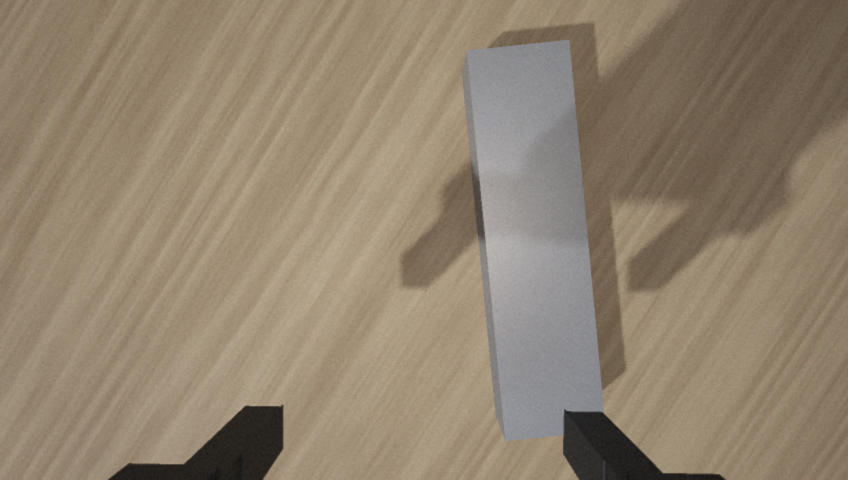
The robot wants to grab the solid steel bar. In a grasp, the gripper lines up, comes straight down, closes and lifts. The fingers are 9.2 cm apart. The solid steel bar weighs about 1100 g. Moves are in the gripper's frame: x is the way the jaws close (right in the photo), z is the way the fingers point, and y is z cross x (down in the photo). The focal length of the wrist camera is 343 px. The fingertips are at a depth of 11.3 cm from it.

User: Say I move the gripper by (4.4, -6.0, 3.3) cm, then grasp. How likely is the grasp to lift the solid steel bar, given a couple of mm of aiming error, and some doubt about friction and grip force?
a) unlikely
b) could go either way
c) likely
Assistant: b
